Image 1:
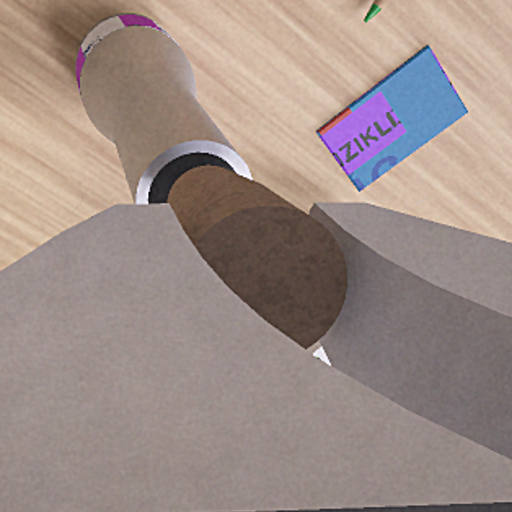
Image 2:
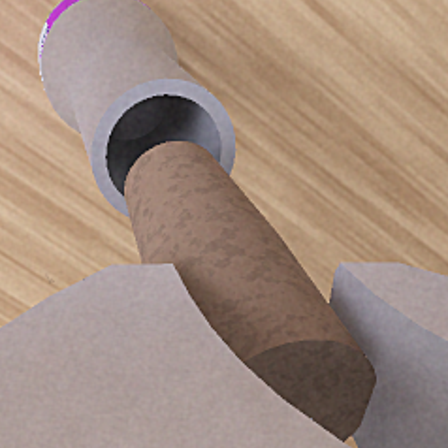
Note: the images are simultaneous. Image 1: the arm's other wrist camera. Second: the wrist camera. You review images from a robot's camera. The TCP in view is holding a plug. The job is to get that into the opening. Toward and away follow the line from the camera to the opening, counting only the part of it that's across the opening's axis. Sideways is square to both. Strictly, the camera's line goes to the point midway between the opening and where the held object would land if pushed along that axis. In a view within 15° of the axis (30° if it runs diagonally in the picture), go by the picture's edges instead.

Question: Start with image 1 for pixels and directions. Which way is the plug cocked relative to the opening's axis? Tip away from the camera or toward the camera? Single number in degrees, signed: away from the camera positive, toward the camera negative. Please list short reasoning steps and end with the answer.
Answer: Tip at [207, 205]
30 mm back along its center line: [242, 256]
If it were straight, that would be at [262, 305]
The difference has a component of 49.0 px toward the camera
At about 7.12 px/mm, that's 49.0 / 7.12 = 6.9 mm
Its rear end leans asin(6.9 / 30) = 13° that way, so its tip points away from the camera
Answer: 13
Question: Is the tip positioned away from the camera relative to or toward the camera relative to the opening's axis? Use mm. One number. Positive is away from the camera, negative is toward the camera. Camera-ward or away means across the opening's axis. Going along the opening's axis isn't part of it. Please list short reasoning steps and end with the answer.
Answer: Image 1: tip at [207, 205], opening at [194, 197]
Image 2: tip at [172, 186], opening at [163, 154]
Let g be the gap along the axis, d the offset away from image 1's camera, and s the offset to the right in image 1
s ≈ 1.1 mm
In image 1 it looks 2.0 mm out along the axis: 0.44 g + 0.9 d - 0.01 s = 2.0
In image 2 it looks 3.9 mm out along the axis: 0.3 g - 0.95 d - 0.07 s = 3.9
Solving: g = 8.0 mm, d = -1.7 mm
Answer: -1.7
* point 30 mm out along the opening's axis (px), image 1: [241, 286]
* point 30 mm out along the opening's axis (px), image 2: [210, 227]
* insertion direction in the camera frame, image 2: [-0.07, -0.46, 0.88]
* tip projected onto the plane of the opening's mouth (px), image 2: [161, 169]
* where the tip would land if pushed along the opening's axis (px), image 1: [196, 185]
